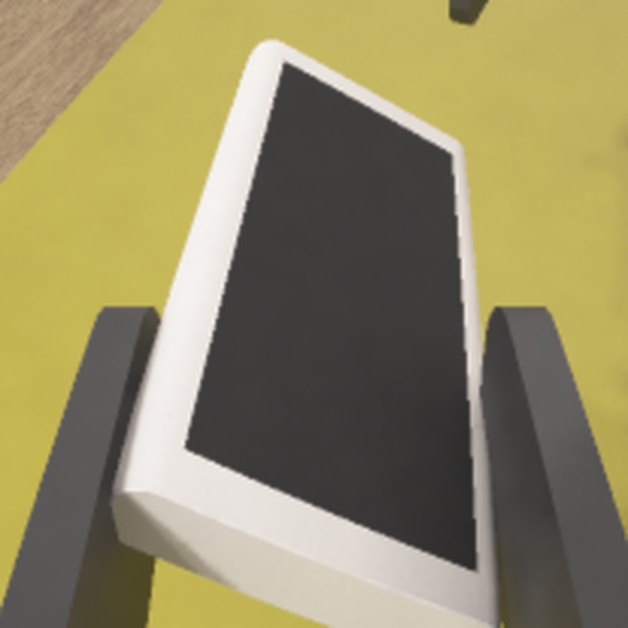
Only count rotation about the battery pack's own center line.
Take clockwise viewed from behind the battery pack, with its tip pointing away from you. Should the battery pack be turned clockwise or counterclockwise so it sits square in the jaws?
counterclockwise

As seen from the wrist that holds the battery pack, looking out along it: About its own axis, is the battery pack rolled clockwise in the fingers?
yes
